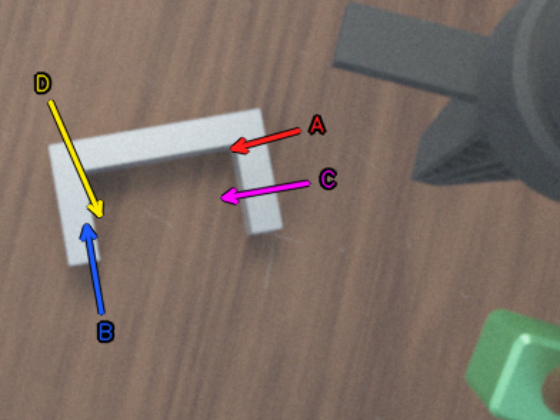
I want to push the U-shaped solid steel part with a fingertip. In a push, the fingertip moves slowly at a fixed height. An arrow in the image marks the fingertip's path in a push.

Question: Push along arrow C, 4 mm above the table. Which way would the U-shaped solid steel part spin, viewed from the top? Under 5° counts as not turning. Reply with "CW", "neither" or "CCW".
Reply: CW
